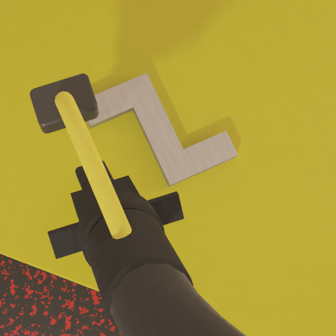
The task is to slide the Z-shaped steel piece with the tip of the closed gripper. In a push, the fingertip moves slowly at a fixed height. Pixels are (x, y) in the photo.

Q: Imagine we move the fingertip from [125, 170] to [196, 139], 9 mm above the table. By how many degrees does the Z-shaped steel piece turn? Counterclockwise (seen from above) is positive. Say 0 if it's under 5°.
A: 40
